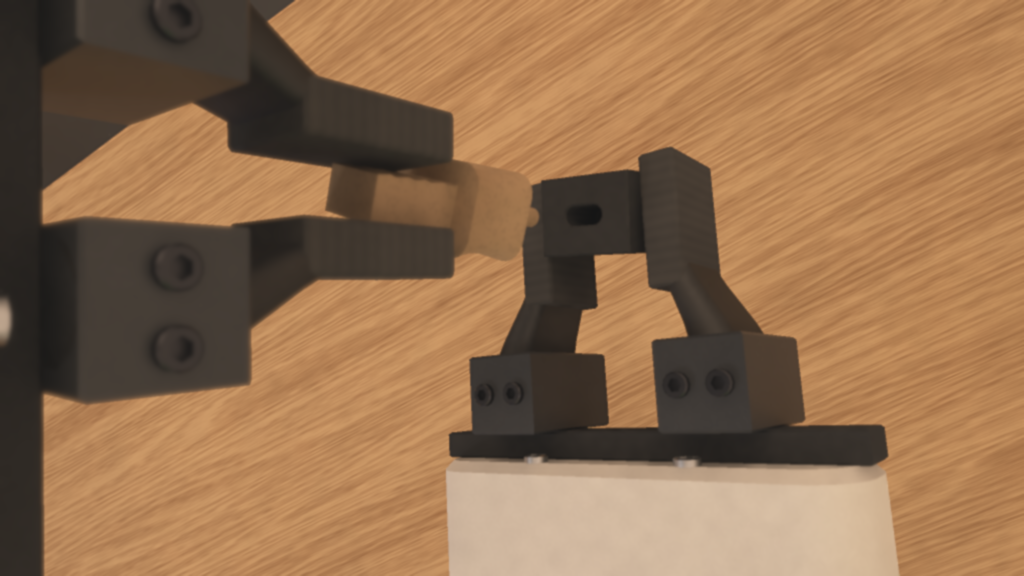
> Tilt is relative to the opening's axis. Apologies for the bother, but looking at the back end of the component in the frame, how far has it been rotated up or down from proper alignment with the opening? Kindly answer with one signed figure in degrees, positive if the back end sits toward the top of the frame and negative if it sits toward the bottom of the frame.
+3°

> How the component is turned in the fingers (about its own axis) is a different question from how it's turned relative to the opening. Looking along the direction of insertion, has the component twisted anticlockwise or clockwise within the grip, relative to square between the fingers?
clockwise

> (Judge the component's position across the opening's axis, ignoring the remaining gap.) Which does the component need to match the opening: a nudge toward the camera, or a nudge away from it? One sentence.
It needs a nudge toward the camera.

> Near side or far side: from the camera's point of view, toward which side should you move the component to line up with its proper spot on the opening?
Near side

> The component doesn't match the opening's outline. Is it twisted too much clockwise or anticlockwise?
clockwise
